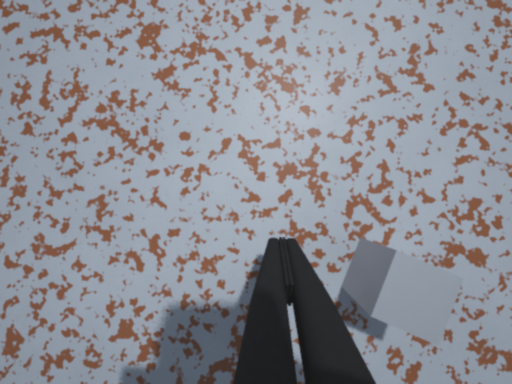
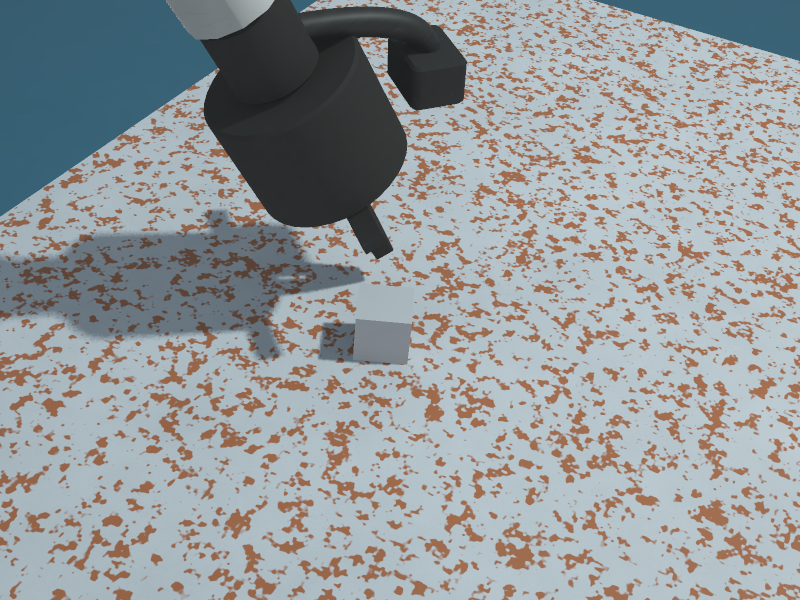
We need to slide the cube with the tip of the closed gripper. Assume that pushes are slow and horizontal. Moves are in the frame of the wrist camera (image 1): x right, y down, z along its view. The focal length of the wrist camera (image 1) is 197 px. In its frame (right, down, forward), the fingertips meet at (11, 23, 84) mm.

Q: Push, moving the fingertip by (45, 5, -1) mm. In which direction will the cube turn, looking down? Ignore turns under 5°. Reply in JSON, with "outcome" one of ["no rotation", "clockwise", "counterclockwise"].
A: {"outcome": "clockwise"}

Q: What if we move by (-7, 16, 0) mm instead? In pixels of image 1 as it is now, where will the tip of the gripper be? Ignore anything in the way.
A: (266, 282)

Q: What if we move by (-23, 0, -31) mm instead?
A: (211, 278)

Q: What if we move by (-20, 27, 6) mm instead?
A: (235, 301)

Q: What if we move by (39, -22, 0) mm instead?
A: (372, 194)
